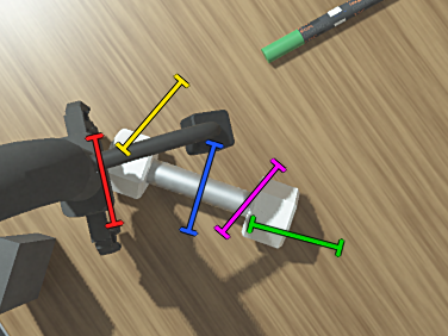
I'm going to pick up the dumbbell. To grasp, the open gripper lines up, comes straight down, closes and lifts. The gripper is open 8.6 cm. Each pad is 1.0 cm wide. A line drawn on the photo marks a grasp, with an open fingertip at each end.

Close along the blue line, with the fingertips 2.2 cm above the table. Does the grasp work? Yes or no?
Yes
